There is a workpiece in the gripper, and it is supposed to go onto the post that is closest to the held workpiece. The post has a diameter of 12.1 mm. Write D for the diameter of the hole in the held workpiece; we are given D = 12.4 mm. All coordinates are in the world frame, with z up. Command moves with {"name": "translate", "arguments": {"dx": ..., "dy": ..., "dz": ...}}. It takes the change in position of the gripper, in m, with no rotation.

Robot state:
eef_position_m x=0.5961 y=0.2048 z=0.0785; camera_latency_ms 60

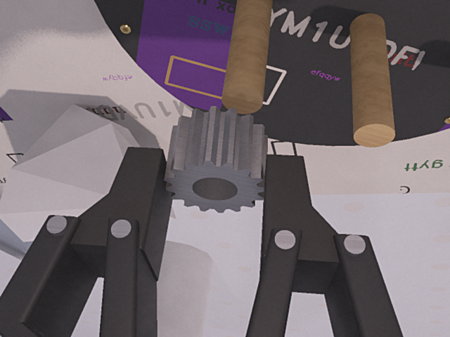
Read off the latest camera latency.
60 ms
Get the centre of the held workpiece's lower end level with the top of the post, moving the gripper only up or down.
{"name": "translate", "arguments": {"dx": 0.0000, "dy": 0.0000, "dz": -0.0099}}
